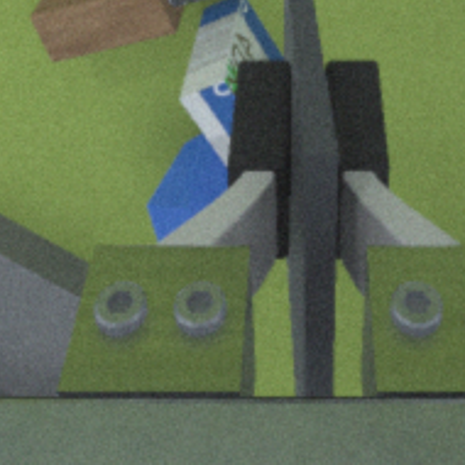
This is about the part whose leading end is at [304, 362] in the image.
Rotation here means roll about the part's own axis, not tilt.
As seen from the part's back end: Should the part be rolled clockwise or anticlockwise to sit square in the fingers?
Clockwise
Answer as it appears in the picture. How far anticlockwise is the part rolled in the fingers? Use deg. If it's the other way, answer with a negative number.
4
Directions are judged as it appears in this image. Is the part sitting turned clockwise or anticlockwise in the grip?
Anticlockwise
